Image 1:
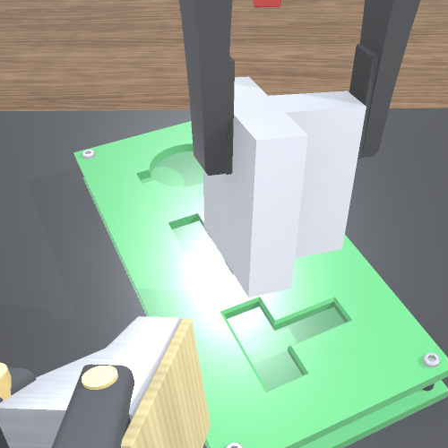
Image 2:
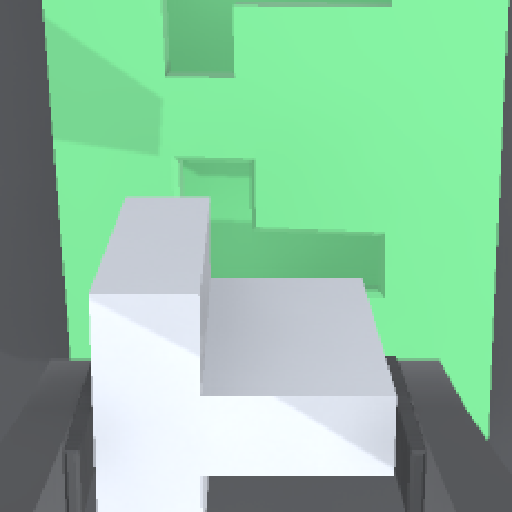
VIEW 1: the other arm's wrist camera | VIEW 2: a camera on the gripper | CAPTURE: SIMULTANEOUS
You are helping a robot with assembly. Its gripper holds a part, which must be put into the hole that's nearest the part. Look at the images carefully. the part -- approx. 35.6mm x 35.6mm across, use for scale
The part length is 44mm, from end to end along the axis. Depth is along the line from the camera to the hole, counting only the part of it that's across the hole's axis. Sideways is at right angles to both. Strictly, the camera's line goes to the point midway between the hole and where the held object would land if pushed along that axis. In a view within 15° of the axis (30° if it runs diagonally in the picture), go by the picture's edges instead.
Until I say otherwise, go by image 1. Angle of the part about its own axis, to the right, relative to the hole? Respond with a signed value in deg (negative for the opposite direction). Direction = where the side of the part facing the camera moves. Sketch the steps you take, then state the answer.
Across its leading end, its midline runs from (224, 260) to (334, 240)
Matched to the hole, that would run from (225, 260) to (333, 239)
So it's rolled about 1° to the left
Answer: -1

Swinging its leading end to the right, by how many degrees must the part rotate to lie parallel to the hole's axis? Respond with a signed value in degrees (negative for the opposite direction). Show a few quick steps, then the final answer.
Leading end at (281, 249)
30 mm back along its center line: (290, 156)
If it were straight, that would be at (274, 163)
The difference has a component of 17.0 px to the right
At about 3.83 px/mm, that's 17.0 / 3.83 = 4.4 mm
Its rear end leans asin(4.4 / 30) = 8° that way, so its leading end points to the left
Answer: 8

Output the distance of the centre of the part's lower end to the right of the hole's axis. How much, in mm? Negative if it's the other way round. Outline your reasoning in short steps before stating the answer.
Leading end at (281, 249), hole at (294, 328)
Gap along the axis ≈ 32.0 mm
Pushed straight in, it lands at (288, 320)
Its miss has a component of 5.0 px to the left
Scale that way ≈ 2.99 px/mm
Offset = 5.0 / 2.99 = 1.7 mm
Answer: -1.7

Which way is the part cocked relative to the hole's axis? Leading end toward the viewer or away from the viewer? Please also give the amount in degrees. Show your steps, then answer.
If it were straight, the part would be seen about 48° from end-on
It's seen about 56° from end-on
Its rear end leans 56 - 48 = 8° away from the viewer, so its leading end points toward the viewer
Answer: Toward, 8°

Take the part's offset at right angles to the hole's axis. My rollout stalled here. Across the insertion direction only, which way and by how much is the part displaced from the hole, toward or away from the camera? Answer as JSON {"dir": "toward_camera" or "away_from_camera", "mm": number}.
{"dir": "away_from_camera", "mm": 3.9}

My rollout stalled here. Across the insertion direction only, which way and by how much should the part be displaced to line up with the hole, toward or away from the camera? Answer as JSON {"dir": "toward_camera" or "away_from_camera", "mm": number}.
{"dir": "toward_camera", "mm": 3.9}
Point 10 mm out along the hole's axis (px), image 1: (292, 308)
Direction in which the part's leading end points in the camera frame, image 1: [-0.14, 0.74, 0.65]
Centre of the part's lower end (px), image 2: (244, 309)
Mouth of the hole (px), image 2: (278, 261)
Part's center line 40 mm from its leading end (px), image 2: (244, 421)
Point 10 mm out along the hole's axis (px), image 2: (269, 282)
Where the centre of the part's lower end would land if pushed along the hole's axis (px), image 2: (278, 238)

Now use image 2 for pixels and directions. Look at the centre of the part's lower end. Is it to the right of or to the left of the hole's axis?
Left

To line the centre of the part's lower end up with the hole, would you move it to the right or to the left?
Right

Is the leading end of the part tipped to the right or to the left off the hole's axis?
Left
